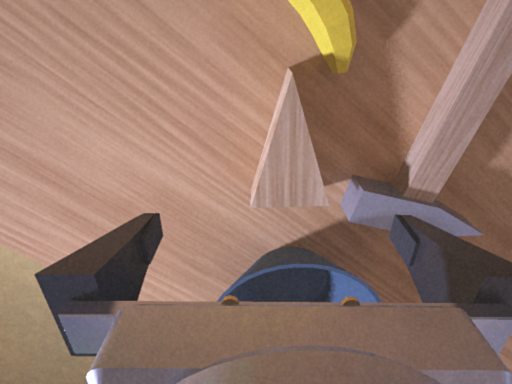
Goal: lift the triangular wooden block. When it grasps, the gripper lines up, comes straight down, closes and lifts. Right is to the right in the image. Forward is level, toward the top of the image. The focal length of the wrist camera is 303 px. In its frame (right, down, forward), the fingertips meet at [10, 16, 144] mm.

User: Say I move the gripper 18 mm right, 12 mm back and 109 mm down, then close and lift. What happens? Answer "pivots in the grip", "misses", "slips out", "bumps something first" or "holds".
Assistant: holds

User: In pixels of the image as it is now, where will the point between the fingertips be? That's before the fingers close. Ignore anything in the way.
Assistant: [290, 160]

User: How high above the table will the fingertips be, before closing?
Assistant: 13 mm

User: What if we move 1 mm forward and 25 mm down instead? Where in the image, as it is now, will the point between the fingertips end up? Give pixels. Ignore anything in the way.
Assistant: [273, 198]

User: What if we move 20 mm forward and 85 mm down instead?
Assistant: [270, 130]

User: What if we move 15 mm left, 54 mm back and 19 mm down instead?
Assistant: [247, 279]

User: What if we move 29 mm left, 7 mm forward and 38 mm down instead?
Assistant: [222, 177]
